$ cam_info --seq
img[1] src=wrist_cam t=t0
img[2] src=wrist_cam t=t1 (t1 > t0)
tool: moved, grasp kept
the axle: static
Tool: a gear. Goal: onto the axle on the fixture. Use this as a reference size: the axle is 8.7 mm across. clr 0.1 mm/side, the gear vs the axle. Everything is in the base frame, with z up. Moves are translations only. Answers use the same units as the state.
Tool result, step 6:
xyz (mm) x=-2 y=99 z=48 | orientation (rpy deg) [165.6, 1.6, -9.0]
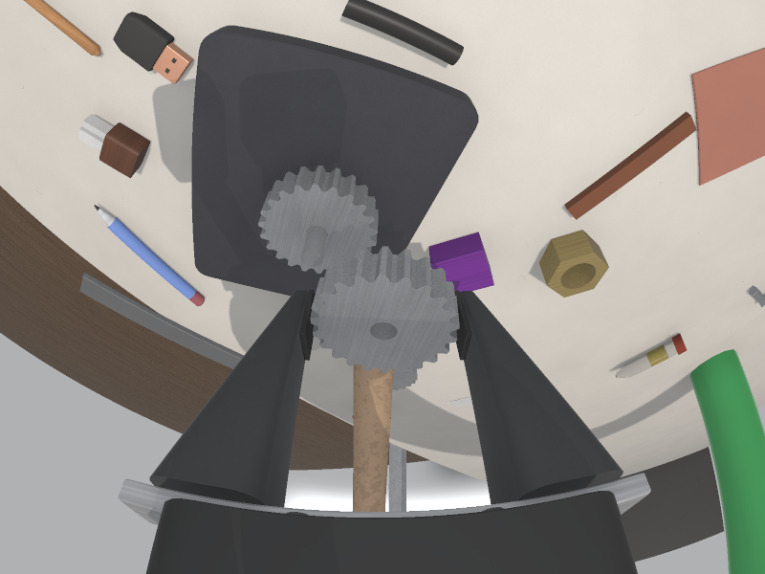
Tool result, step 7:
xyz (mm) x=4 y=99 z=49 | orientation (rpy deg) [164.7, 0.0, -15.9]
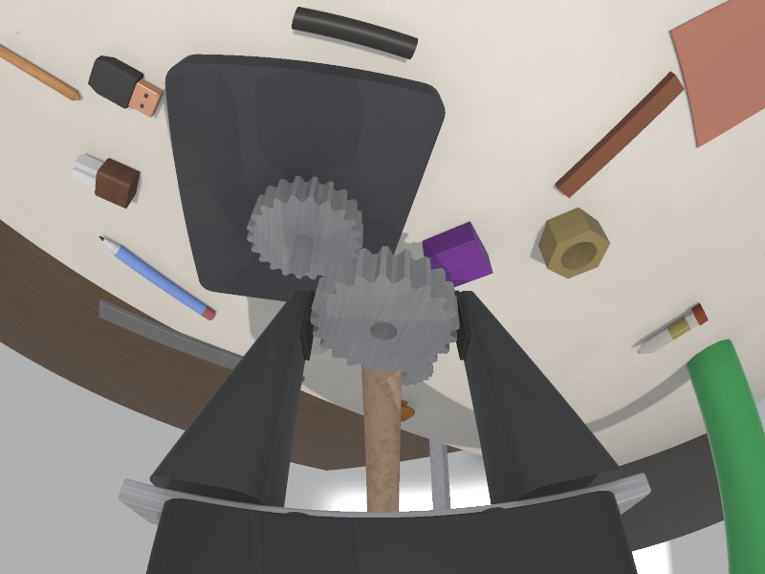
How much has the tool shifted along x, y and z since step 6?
x=6 y=0 z=1
